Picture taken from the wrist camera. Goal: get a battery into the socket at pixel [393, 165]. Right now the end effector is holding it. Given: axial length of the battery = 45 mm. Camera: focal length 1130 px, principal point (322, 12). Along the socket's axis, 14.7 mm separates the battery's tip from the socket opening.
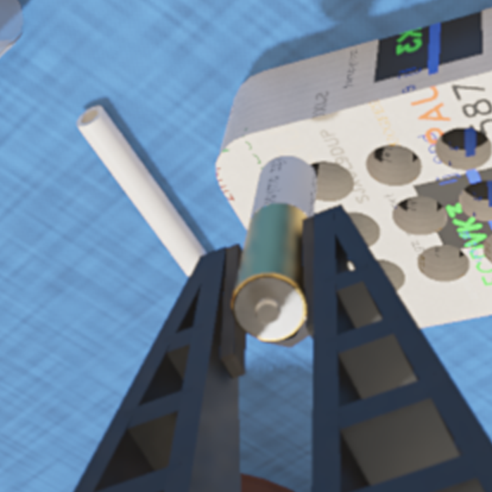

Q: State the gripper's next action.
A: Tilt the battery's rear end 2.3° to the left and 20.3° further from the camera, pivoting on its tip. Shift the battery 19 mm to the right and 6 mm further from the camera. Then slide it straight in.
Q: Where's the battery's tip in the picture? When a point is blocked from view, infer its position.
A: (287, 181)
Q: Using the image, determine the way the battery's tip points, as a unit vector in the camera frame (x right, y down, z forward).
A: [0.03, -0.26, 0.97]
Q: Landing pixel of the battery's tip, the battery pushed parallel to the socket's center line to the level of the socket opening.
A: (298, 127)
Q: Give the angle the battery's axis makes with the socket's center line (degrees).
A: 20.4°
